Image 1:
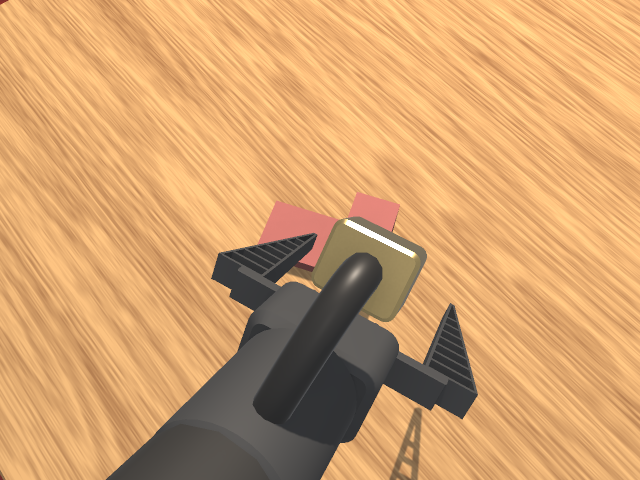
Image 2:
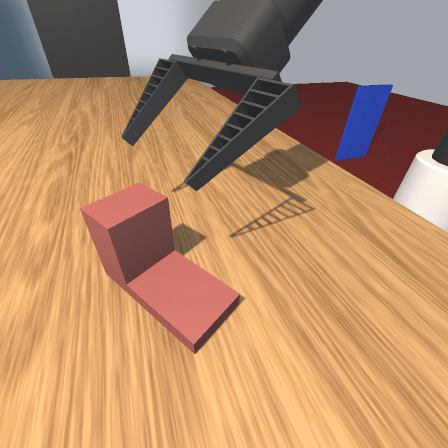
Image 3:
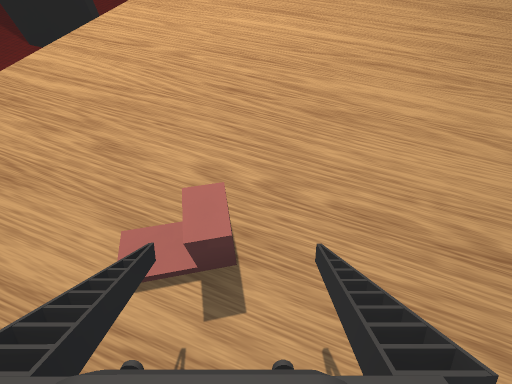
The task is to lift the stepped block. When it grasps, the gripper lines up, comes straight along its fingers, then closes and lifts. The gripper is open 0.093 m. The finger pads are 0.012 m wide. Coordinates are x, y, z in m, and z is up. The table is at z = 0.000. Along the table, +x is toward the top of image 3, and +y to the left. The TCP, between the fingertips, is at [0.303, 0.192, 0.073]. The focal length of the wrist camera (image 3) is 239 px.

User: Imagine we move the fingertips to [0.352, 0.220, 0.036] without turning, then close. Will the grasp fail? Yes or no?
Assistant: No

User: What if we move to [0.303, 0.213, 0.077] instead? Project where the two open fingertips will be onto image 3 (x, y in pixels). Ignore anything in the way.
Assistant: [115, 248] and [281, 249]

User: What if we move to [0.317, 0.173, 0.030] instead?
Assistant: [203, 253] and [325, 253]

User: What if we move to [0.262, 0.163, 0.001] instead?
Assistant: [215, 340] and [342, 340]

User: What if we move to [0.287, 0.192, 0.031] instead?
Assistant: [169, 296] and [305, 296]

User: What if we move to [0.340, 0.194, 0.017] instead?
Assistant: [184, 233] and [292, 234]

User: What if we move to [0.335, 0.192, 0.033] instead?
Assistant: [181, 229] and [299, 230]

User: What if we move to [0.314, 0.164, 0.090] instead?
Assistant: [201, 219] and [370, 220]

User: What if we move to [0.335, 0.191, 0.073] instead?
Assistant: [169, 203] and [311, 204]
